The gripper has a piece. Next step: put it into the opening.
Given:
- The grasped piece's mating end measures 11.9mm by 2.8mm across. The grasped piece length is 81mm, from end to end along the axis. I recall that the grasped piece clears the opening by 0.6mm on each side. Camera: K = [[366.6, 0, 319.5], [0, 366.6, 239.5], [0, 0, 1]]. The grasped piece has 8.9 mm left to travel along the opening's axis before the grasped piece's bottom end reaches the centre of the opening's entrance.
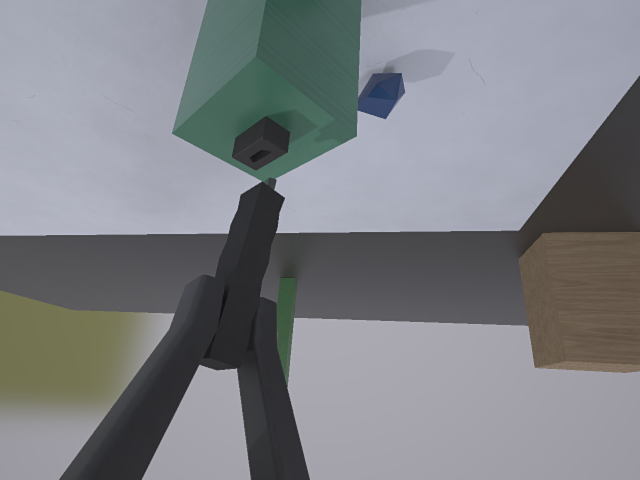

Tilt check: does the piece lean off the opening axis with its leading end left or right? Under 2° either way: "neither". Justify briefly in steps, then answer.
Leading end at (266, 182)
50 mm back along its center line: (237, 281)
If it were straight, that would be at (251, 289)
The difference has a component of 15.2 px left
At about 2.6 px/mm, that's 15.2 / 2.6 = 5.8 mm
Its rear end leans asin(5.8 / 50) = 7° that way, so its leading end points right
Answer: Right

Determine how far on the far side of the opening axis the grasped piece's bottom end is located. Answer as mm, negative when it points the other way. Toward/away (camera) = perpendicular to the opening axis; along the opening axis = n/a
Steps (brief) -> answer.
Leading end at (266, 182), opening at (259, 155)
Gap along the axis ≈ 8.9 mm
Pushed straight in, it lands at (269, 165)
Its miss has a component of 7.8 px away from the camera
Scale that way ≈ 1.24 px/mm
Offset = 7.8 / 1.24 = 6.3 mm
Answer: 6.3

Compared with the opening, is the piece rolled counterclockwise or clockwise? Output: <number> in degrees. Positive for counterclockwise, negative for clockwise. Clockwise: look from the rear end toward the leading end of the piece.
1

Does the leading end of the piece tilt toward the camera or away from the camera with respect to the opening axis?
Away

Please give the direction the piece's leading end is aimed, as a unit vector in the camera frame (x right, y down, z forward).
[0.15, -0.84, 0.52]

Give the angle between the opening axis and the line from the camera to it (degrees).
56°

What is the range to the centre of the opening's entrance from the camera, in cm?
16.9 cm

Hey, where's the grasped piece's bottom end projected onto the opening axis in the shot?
(256, 172)
